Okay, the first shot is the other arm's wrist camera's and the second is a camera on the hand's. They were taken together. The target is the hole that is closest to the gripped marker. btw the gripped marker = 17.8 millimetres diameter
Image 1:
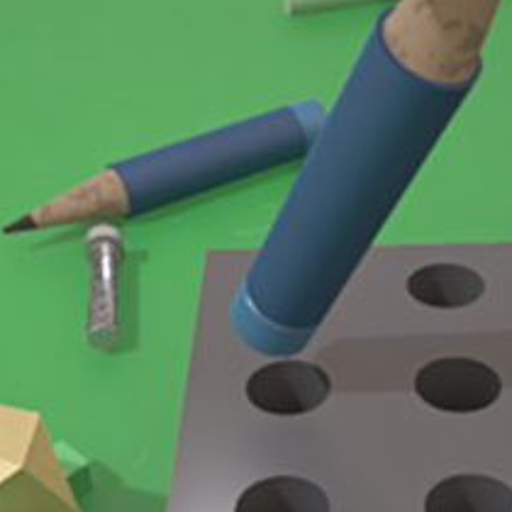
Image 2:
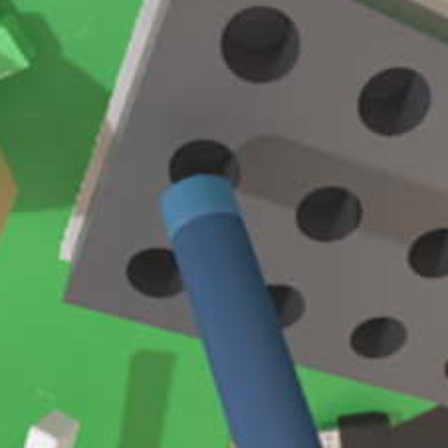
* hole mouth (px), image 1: [288, 386]
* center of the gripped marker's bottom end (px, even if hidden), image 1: [269, 324]
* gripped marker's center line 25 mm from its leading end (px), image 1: [312, 249]
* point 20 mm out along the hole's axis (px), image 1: [283, 312]
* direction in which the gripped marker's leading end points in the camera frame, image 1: [-0.32, 0.48, 0.82]
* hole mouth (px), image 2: [204, 171]
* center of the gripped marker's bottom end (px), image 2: [195, 194]
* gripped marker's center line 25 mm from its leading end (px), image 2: [224, 283]
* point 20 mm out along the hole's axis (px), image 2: [204, 215]
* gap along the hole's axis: 15.5 mm
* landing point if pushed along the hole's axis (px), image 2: [195, 161]
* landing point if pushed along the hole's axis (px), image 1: [273, 381]

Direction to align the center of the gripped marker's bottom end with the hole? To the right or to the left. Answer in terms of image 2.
right

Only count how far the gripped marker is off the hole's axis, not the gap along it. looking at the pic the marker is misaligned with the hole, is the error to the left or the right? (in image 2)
to the left

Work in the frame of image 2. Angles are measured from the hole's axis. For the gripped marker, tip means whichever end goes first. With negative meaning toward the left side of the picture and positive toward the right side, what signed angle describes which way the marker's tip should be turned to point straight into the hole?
+16°

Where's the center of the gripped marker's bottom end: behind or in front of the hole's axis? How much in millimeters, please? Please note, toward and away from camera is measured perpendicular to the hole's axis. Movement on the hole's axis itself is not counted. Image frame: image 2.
3.0 mm in front

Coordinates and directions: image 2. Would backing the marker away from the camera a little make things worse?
No

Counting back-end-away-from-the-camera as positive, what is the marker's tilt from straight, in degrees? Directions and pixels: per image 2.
23 degrees

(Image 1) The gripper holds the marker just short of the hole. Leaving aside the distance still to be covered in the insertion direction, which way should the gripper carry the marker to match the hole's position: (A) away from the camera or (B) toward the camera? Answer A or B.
B

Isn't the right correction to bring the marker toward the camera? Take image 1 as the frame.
Yes
